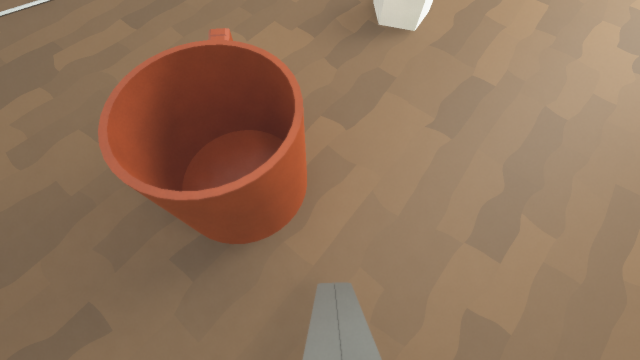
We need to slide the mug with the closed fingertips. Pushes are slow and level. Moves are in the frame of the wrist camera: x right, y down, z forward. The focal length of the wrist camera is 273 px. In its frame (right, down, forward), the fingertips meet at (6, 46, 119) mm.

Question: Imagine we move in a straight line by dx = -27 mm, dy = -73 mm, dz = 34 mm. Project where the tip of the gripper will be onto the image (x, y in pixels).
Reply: (282, 132)

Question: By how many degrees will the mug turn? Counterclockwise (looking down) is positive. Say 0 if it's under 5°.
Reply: 24
